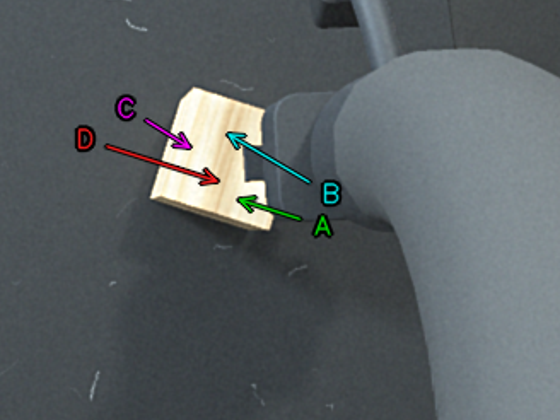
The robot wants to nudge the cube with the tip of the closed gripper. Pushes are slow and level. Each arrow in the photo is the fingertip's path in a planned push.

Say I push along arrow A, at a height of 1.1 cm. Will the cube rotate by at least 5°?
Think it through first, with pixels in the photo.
The push goes from [300, 219] to [239, 200].
In the photo, it goes mostly left.
The center of mass is at [222, 162]. Projected to the push's height, it's at [217, 164].
The push's line passes below the center of mass.
Pushing left, below the center of mass, turns it clockwise.
Answer: Yes
